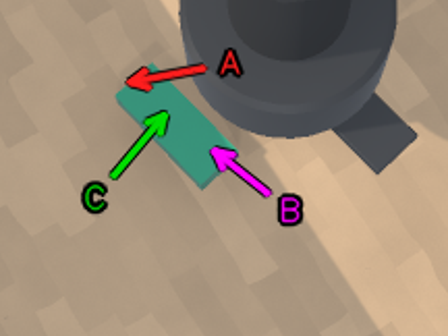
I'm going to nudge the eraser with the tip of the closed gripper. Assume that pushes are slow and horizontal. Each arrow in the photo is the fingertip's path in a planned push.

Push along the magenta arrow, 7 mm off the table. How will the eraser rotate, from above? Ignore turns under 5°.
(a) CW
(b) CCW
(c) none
c
